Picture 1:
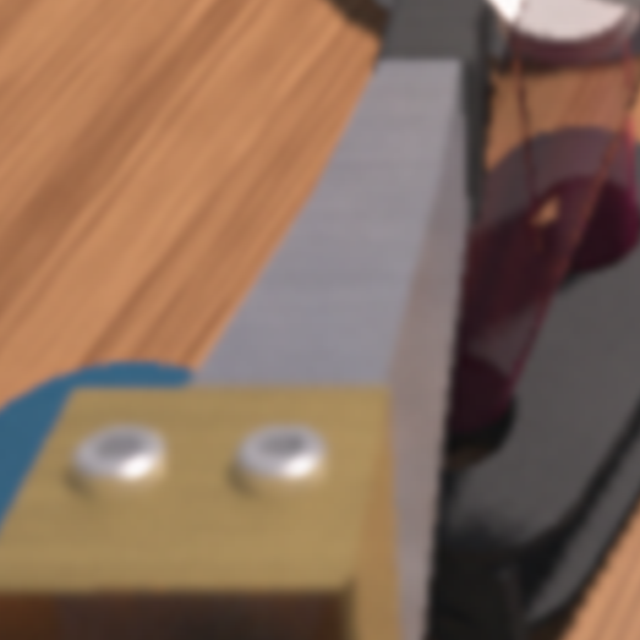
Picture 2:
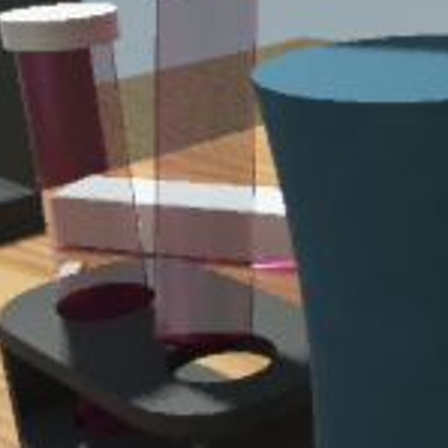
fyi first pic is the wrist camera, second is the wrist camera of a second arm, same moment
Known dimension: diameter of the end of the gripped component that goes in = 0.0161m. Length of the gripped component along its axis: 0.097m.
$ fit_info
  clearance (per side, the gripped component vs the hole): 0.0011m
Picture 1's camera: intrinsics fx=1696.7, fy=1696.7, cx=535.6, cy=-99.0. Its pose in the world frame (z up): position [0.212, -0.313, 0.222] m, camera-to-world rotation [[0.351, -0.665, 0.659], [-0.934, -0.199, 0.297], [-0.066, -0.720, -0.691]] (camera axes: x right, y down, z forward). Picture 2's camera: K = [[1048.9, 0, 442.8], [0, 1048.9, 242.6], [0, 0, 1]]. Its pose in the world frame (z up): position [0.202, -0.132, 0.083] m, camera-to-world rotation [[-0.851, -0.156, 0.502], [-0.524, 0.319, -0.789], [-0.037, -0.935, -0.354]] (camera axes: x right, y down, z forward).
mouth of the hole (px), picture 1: [452, 410]
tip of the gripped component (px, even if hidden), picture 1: [455, 382]
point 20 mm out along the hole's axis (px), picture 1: [437, 334]
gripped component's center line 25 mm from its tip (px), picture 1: [491, 286]
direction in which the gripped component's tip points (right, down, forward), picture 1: [-0.22, 0.70, 0.68]
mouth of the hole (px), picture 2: [221, 356]
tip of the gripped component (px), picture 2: [204, 339]
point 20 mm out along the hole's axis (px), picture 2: [207, 244]
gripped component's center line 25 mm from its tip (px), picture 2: [205, 189]
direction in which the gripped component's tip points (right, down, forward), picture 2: [-0.03, 1.00, 0.08]
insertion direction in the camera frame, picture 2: [0.04, 0.93, 0.35]
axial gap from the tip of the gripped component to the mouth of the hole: 0.3 cm
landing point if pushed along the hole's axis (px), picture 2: [205, 353]
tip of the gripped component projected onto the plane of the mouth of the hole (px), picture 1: [457, 391]
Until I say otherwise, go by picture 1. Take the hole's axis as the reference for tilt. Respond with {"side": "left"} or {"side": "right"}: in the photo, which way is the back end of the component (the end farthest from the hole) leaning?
{"side": "right"}
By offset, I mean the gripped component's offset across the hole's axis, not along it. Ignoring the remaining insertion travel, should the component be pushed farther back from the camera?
No.
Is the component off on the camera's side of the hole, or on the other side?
the other side
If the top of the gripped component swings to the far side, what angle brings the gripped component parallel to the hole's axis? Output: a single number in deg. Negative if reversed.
4
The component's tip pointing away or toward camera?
away
